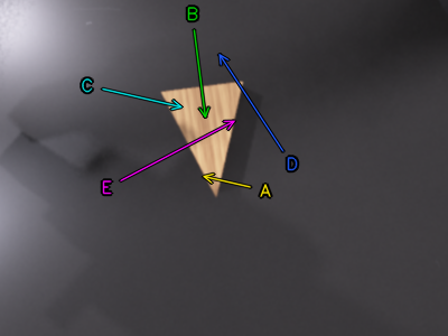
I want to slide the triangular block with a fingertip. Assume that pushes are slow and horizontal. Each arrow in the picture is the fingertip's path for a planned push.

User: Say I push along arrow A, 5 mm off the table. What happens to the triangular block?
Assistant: It slides, and turns clockwise by about 30° (seen from above).
